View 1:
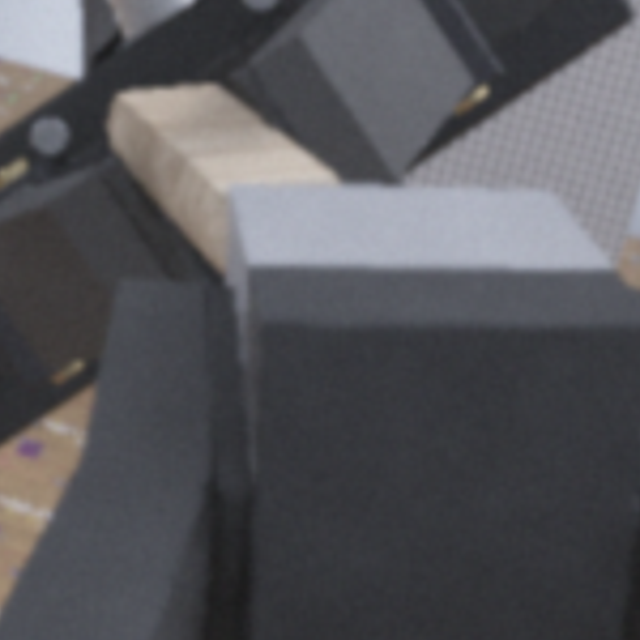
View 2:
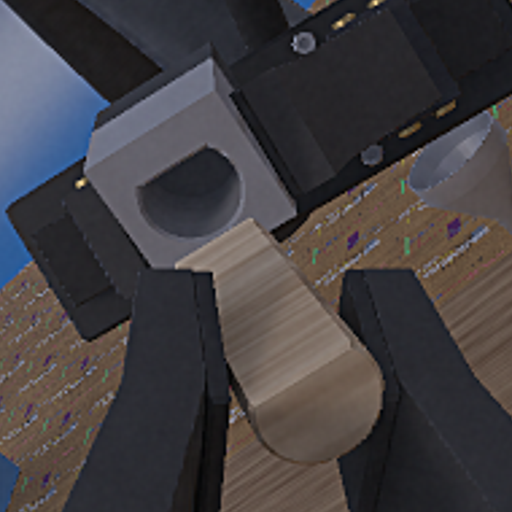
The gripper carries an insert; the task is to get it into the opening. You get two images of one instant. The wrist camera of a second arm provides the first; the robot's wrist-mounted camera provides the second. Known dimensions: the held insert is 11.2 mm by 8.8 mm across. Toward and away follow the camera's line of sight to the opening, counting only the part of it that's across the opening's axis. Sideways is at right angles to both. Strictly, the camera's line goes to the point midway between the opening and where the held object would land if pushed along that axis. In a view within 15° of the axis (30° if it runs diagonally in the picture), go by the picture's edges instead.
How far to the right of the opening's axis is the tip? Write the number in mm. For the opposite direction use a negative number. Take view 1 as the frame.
-4.0
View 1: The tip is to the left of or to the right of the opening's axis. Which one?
left
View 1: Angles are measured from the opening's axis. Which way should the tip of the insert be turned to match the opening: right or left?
Left
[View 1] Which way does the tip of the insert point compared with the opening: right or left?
Right
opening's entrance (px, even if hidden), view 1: (382, 340)
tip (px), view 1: (278, 223)
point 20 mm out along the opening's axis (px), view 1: (344, 245)
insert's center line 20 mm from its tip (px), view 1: (210, 160)
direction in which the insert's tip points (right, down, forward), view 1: [0.23, 0.30, -0.92]
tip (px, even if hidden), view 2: (226, 263)
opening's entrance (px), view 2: (191, 193)
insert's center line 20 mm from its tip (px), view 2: (272, 333)
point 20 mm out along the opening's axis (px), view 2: (191, 258)
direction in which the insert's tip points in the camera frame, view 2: [-0.16, -0.34, 0.93]
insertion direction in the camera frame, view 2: [0.02, -0.44, 0.90]
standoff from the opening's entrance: 26.2 mm
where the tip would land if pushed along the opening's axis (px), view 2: (219, 177)
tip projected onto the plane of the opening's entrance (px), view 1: (314, 342)
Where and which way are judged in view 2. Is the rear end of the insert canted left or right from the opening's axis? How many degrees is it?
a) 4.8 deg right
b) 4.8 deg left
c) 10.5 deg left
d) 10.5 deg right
d
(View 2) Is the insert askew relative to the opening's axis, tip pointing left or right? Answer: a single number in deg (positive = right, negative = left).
-10.5
